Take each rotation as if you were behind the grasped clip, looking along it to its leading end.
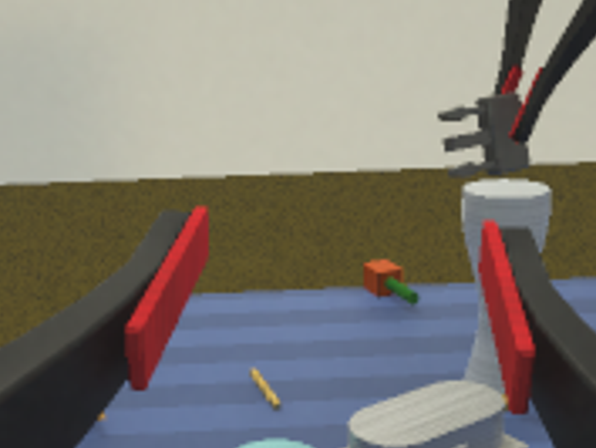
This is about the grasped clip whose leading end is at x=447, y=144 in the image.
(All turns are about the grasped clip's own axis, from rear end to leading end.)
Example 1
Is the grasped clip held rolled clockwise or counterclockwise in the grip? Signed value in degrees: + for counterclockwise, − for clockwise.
-14
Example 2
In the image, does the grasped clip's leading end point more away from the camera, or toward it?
toward
